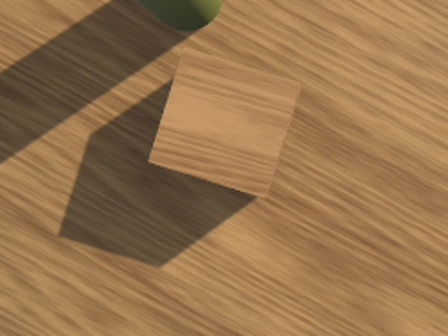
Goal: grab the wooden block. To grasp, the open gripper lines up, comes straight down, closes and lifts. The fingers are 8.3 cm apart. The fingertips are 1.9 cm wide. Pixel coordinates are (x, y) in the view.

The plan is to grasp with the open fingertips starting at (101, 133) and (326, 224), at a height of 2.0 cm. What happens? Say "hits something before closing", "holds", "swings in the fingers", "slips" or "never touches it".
holds
